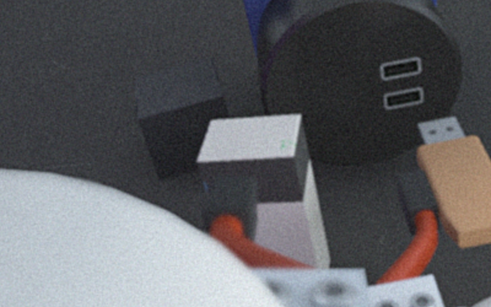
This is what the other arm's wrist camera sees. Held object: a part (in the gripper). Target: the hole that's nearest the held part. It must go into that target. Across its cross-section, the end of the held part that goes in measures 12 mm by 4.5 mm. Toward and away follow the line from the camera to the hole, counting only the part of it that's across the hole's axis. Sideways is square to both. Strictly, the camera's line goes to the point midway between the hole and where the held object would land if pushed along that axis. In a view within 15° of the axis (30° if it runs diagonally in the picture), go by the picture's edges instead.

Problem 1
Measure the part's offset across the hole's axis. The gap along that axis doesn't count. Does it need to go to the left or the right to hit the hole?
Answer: left
